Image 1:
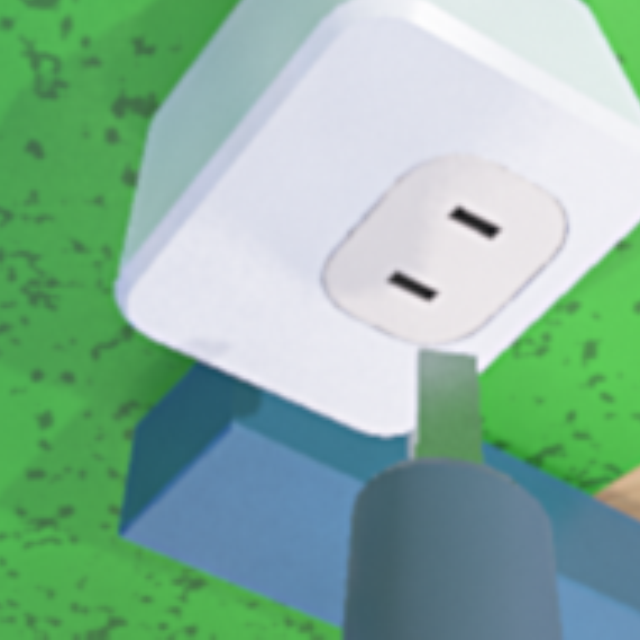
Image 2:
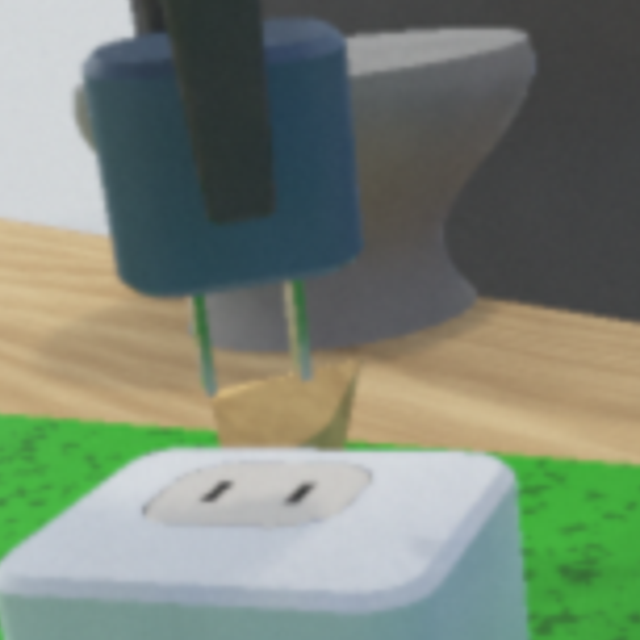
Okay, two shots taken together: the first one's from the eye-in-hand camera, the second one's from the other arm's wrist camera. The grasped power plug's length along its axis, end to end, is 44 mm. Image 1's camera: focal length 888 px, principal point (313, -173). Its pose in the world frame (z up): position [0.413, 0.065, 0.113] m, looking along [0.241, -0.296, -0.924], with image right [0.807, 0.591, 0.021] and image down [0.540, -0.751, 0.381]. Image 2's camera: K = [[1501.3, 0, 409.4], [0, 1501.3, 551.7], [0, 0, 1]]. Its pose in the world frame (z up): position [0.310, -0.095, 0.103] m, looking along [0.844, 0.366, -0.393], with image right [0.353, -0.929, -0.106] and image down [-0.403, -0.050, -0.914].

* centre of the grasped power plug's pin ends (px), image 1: (442, 393)
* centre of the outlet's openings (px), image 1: (443, 255)
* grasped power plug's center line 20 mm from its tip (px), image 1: (444, 615)
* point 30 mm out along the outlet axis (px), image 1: (494, 521)
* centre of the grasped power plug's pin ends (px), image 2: (256, 381)
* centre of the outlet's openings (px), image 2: (258, 492)
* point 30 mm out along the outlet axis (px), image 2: (225, 279)
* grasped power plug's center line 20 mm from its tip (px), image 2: (238, 236)
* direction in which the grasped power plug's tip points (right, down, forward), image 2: [0.06, 0.85, 0.52]
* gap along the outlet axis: 16.5 mm
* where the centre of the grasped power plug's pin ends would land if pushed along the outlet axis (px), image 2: (273, 496)
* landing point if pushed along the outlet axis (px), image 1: (422, 265)

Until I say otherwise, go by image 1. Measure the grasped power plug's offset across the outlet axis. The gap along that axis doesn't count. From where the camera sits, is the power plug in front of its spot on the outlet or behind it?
behind

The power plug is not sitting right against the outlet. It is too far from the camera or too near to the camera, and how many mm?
Too far from the camera, by 1.2 mm.

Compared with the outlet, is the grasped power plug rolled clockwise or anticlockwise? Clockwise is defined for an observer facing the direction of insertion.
anticlockwise

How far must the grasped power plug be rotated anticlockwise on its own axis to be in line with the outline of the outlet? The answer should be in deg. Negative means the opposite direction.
-34
